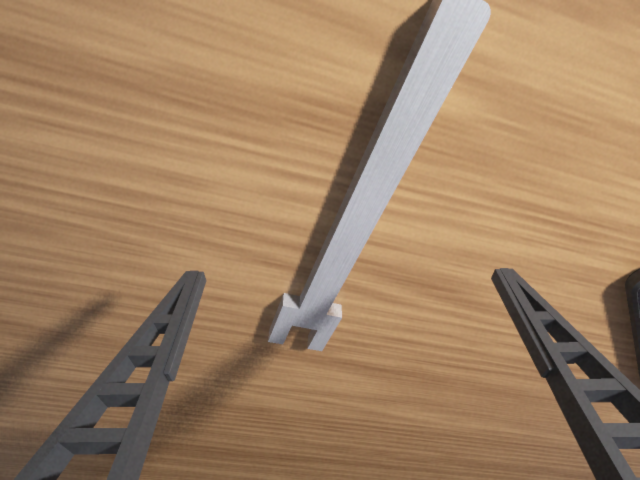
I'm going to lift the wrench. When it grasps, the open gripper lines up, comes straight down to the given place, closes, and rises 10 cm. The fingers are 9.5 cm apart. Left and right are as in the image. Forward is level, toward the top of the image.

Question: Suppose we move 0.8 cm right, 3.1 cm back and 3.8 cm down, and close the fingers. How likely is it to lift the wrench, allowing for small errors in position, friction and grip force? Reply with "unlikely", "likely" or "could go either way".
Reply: likely

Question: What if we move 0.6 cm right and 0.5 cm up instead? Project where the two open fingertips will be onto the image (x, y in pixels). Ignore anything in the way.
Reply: (221, 286) and (518, 284)

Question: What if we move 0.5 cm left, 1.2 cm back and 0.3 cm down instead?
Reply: (199, 291) and (463, 289)

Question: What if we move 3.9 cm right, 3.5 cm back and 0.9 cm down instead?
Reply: (322, 318) and (550, 316)

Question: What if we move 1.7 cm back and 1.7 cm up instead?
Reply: (204, 349) and (494, 347)

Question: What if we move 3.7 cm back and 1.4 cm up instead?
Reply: (217, 373) and (474, 371)

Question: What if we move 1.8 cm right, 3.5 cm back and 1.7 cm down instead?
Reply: (273, 302) and (492, 300)

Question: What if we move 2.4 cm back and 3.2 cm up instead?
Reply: (197, 404) and (506, 401)

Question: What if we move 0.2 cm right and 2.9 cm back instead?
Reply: (225, 327) and (472, 325)
